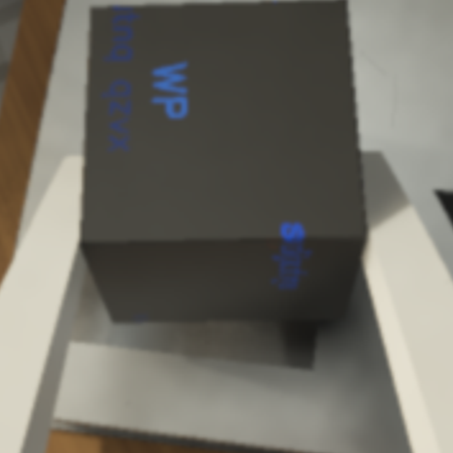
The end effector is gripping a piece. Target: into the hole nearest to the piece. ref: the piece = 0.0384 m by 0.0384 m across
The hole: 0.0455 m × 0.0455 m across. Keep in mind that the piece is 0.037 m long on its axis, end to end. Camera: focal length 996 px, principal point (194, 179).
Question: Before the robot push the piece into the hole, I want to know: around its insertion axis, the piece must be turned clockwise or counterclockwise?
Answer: Clockwise
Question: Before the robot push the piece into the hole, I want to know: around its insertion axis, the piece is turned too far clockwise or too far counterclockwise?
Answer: Too far counterclockwise
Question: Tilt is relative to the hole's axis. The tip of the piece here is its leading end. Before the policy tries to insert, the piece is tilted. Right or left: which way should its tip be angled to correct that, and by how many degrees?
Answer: Right, 5 degrees
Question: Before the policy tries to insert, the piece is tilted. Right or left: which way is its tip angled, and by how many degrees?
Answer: Left, 5 degrees
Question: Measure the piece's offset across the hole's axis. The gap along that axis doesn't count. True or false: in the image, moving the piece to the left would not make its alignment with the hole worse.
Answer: True
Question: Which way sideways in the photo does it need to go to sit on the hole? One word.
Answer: left
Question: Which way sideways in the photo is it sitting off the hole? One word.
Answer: right
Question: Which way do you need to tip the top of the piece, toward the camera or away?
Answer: toward
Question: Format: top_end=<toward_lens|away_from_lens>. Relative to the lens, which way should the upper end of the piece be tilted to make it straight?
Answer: top_end=toward_lens
